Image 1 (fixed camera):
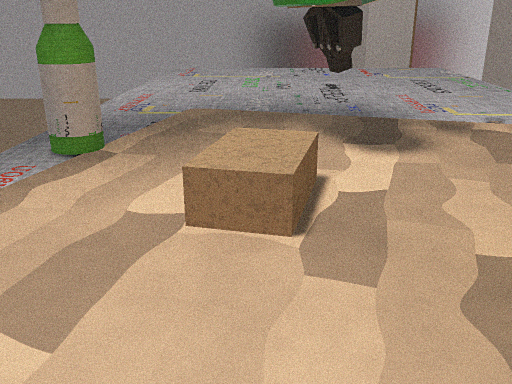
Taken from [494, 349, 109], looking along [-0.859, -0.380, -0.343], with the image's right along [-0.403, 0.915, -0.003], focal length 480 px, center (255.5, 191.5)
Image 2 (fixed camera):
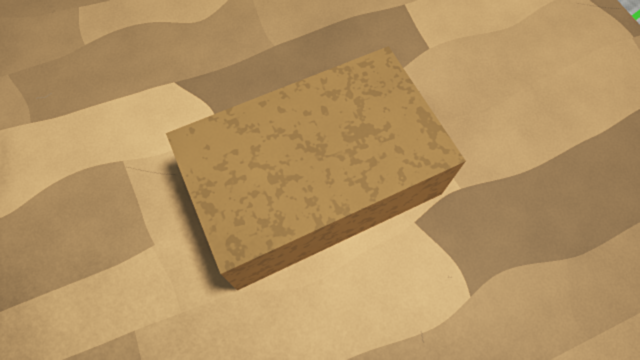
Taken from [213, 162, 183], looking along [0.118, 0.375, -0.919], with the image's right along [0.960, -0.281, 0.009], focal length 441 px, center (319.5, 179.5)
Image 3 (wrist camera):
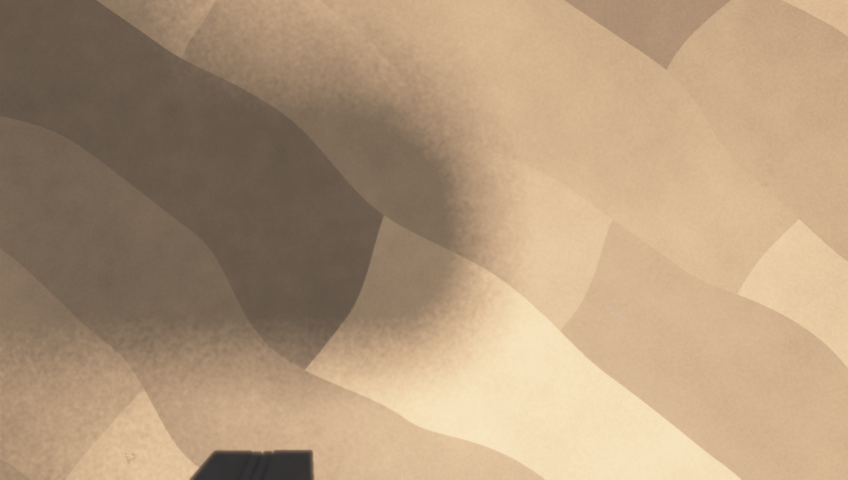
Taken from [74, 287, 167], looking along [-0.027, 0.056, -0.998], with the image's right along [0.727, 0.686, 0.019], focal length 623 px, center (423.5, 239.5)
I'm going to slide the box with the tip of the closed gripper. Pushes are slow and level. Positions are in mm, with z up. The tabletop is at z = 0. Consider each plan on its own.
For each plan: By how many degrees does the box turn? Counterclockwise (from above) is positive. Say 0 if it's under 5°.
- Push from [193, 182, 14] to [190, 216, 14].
-24
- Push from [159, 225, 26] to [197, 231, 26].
0
